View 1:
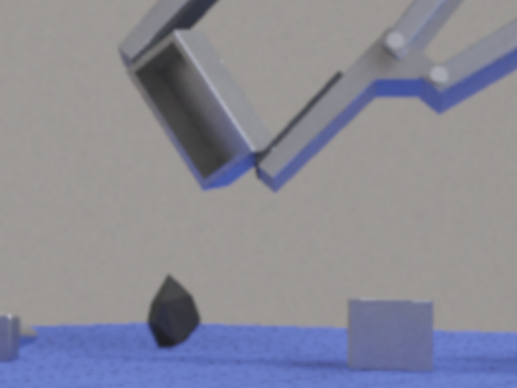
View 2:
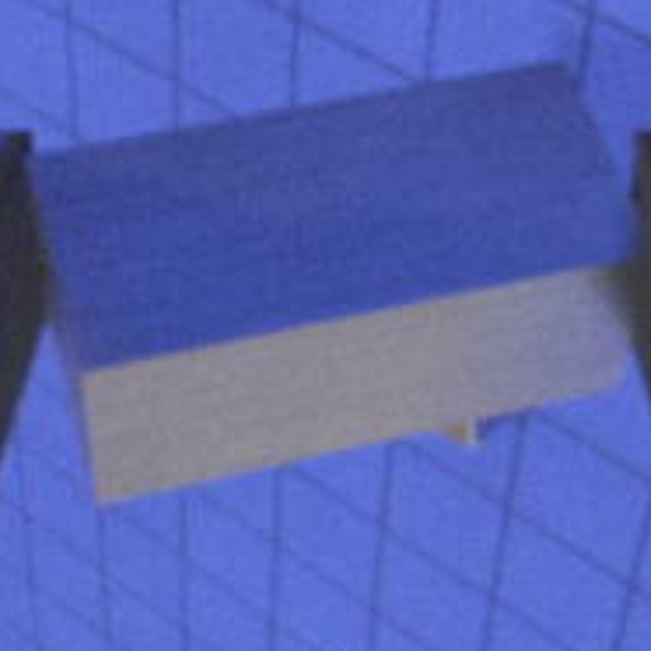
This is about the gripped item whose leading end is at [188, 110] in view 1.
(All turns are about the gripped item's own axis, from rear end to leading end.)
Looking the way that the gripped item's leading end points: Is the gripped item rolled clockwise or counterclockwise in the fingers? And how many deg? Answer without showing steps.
counterclockwise, 16 degrees

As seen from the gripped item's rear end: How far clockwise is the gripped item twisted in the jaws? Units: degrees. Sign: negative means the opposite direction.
-16

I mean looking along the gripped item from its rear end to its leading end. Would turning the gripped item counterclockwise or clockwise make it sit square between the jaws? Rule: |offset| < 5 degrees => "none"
clockwise
